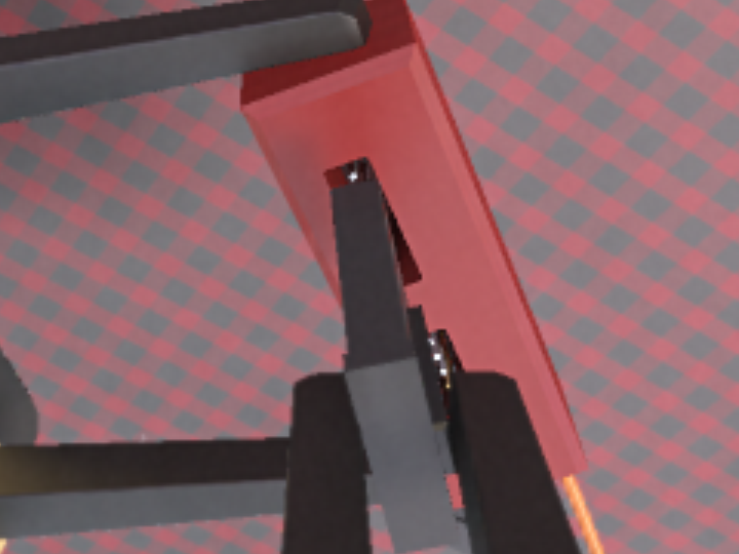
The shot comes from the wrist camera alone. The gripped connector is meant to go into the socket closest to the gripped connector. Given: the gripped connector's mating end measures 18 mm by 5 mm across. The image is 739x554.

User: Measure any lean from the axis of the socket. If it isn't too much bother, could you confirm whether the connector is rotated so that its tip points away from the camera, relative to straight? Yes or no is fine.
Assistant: Yes
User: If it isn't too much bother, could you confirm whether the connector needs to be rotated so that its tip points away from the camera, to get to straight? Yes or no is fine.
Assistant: No
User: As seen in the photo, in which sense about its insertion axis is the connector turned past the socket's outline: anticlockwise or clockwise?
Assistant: clockwise
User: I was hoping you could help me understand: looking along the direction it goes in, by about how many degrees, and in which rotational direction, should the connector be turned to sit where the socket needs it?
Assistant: 9° counterclockwise
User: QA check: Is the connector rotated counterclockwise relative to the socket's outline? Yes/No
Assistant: No
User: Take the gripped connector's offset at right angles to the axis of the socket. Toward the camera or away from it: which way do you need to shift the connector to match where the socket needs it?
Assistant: Away
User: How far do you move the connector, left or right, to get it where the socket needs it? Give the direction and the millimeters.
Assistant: 0.7 mm right
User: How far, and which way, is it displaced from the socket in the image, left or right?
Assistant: 0.7 mm left
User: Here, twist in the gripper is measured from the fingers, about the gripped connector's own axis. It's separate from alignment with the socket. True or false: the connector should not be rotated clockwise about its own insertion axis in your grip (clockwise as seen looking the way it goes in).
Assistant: False
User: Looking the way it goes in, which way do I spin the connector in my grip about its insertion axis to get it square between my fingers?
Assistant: Clockwise
